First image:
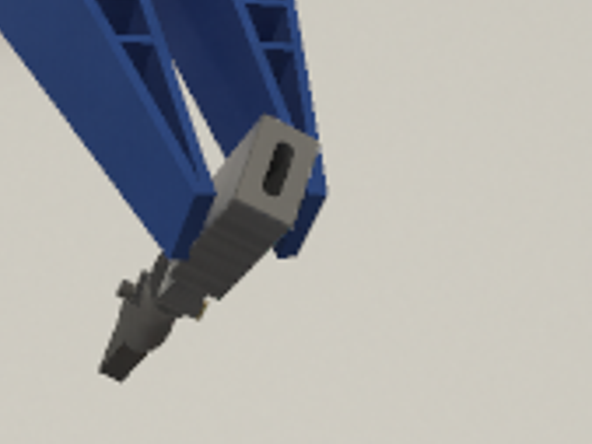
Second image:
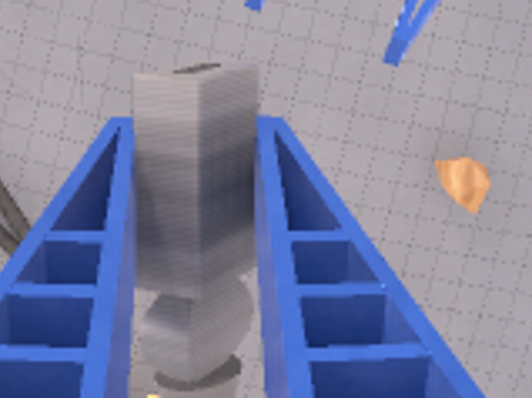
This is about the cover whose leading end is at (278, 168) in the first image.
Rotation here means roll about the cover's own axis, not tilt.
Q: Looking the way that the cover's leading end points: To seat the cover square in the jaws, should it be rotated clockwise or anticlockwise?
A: clockwise

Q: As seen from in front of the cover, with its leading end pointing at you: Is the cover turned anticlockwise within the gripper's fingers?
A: no

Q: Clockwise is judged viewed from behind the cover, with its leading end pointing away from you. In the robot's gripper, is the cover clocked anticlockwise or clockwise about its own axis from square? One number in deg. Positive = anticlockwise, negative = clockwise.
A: 30

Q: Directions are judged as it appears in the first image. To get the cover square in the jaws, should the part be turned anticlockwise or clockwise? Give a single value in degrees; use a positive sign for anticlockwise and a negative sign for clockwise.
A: 30
